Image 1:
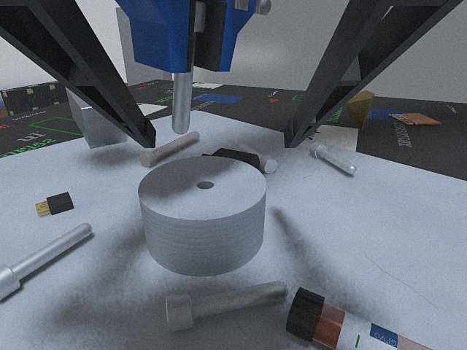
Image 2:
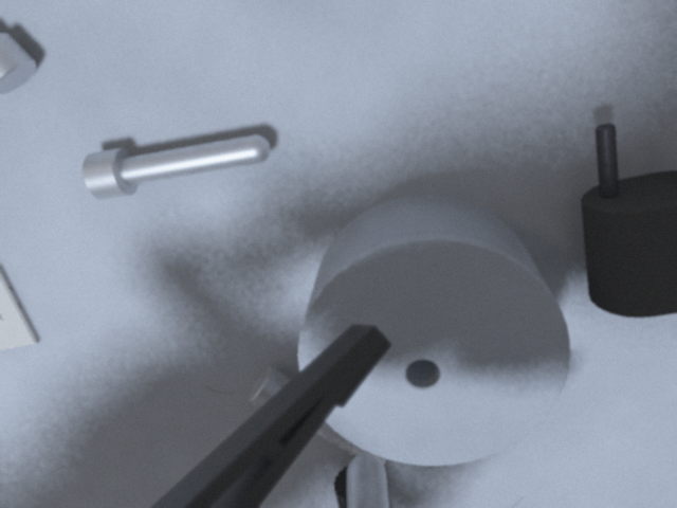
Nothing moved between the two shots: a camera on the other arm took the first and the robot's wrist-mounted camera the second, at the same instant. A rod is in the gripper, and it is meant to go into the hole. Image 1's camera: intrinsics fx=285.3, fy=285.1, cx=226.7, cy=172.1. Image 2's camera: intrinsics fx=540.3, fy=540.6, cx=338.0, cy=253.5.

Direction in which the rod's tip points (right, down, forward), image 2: [0.00, -0.49, 0.87]
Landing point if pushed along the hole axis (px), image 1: (185, 194)
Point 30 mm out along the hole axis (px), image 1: (203, 127)
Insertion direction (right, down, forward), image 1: [0.00, 0.89, 0.46]
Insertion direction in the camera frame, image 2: [0.09, -0.39, 0.92]
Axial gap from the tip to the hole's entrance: 30.2 mm
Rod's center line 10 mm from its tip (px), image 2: (367, 504)
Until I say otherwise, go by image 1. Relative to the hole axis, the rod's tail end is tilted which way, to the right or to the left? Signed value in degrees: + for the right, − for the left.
+8
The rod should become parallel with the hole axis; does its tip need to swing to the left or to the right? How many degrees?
Right, 8 degrees
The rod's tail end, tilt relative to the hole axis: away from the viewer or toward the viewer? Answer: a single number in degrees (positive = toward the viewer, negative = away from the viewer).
+1
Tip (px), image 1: (180, 133)
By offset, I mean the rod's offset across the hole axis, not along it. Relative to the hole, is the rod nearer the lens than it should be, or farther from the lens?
Nearer
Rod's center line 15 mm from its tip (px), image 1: (182, 99)
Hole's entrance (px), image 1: (205, 184)
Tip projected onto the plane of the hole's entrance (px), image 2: (370, 368)
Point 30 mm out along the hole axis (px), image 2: (431, 466)
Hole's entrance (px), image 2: (423, 374)
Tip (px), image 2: (365, 459)
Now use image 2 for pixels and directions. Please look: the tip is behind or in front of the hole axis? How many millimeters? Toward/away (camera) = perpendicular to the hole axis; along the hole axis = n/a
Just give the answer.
In front, 1.8 mm
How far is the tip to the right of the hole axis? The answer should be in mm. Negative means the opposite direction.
-12.8
